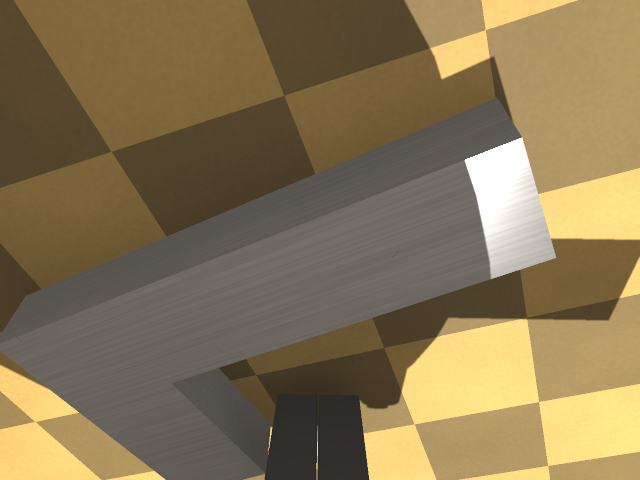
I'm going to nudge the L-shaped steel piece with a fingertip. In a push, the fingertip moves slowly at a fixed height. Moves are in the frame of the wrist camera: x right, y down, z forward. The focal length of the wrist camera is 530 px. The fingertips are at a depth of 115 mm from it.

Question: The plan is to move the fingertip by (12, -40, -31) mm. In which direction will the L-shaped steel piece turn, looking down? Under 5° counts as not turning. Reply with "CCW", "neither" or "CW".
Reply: CCW
